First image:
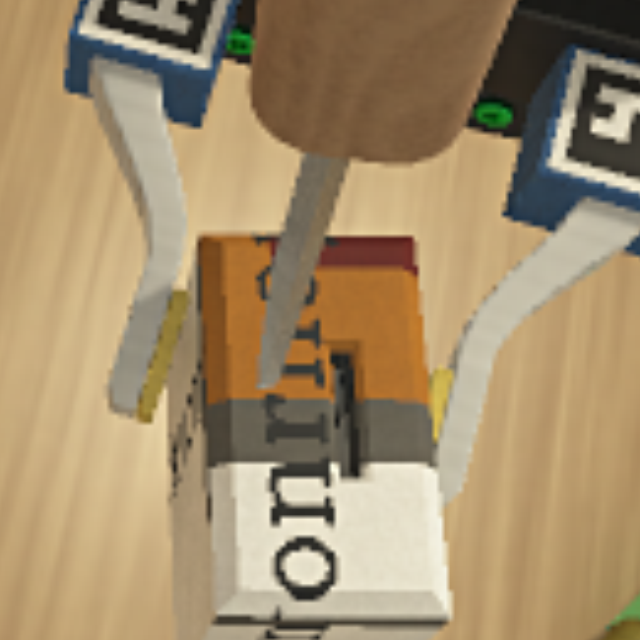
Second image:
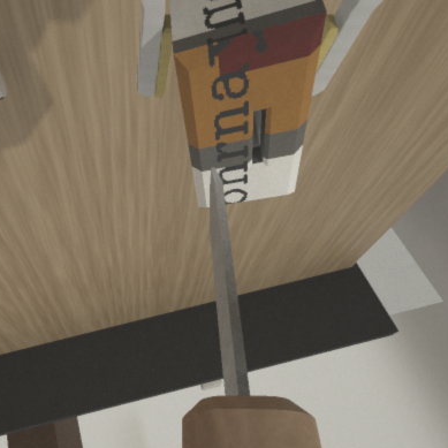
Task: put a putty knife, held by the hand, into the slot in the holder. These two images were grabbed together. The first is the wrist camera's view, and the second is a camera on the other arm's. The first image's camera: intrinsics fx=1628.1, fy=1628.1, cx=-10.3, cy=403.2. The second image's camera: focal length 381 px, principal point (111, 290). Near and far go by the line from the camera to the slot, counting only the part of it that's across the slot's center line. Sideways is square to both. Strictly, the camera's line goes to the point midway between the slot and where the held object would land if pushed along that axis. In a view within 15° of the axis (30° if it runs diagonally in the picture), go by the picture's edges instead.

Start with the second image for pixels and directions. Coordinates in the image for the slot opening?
(259, 141)

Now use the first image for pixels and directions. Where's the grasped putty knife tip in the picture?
(262, 365)

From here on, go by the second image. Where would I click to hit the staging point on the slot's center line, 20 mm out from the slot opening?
(275, 226)

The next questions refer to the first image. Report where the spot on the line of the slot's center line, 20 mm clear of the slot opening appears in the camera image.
(394, 325)

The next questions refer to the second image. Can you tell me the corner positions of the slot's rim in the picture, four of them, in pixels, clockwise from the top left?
(254, 114), (267, 111), (263, 164), (252, 166)

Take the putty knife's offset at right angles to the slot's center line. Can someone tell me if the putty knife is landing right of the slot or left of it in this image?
It's landing left of it.

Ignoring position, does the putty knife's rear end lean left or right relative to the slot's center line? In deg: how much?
right, 0.4°

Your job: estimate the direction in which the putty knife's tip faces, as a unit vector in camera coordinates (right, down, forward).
[0.06, -0.85, 0.52]

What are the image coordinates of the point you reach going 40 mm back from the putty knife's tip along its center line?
(234, 383)

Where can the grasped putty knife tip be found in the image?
(212, 177)

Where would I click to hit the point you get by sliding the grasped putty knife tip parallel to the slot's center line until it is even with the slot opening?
(208, 146)

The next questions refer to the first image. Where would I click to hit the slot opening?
(347, 411)

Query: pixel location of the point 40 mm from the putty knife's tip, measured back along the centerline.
(343, 94)

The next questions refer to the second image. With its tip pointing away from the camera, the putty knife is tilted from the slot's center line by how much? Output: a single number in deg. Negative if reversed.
6.0

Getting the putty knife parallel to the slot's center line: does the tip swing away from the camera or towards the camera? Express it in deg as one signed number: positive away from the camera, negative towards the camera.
-6.0

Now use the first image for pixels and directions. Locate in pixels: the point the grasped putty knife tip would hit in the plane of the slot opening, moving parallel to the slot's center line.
(249, 397)

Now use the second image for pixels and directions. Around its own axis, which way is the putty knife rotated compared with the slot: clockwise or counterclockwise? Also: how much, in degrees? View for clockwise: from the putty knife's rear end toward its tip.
clockwise, 8.2°

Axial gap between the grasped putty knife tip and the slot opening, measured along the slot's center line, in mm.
8.0 mm
